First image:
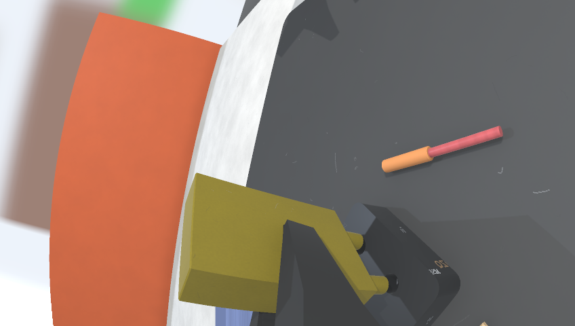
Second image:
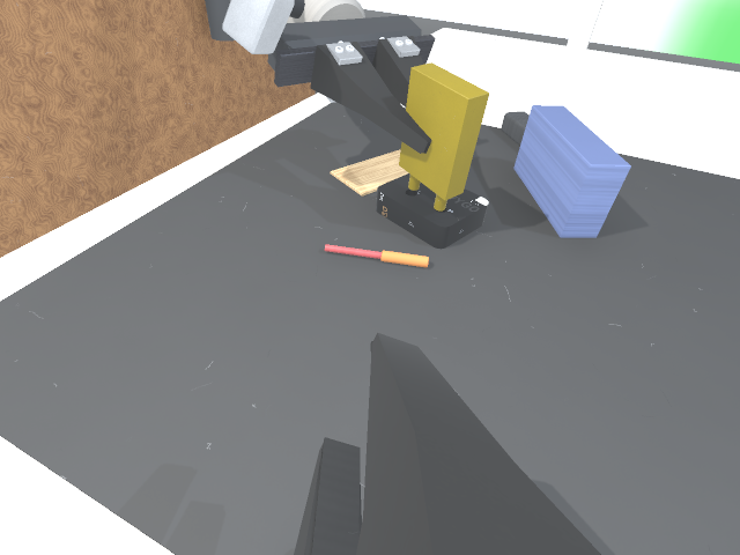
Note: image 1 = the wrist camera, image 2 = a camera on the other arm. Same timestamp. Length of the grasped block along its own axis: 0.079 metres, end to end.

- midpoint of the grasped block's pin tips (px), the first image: (370, 262)
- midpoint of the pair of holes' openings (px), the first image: (374, 263)
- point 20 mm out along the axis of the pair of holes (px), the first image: (339, 263)
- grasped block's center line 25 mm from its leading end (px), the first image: (324, 256)
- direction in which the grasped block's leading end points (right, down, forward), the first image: [0.88, 0.28, 0.39]
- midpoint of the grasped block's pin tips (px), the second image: (426, 197)
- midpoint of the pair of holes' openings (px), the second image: (425, 200)
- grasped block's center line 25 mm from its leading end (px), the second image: (432, 165)
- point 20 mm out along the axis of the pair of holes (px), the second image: (429, 173)
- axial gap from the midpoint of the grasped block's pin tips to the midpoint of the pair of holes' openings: 2.5 mm
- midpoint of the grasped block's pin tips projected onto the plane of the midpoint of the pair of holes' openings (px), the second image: (425, 200)
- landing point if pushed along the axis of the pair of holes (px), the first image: (374, 262)
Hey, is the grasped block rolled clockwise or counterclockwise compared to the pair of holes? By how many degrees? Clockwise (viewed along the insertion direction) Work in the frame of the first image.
clockwise, 7°
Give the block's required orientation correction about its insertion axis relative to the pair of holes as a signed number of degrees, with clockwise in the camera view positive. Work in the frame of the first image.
-7°
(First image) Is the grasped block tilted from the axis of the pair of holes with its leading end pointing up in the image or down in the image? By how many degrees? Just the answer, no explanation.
down, 5°
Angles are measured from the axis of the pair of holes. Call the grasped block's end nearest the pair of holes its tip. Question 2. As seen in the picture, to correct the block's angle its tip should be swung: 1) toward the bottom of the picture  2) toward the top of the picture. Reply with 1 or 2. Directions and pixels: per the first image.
2
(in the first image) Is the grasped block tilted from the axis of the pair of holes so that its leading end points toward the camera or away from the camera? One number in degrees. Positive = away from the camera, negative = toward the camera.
-1
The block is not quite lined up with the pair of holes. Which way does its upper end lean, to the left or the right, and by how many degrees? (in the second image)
To the right, 2°
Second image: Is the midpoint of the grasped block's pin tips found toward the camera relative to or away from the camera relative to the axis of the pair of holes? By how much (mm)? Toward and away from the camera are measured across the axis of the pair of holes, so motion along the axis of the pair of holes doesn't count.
toward, 0.5 mm
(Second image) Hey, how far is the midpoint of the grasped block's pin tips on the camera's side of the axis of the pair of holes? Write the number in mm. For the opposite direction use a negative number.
0.5
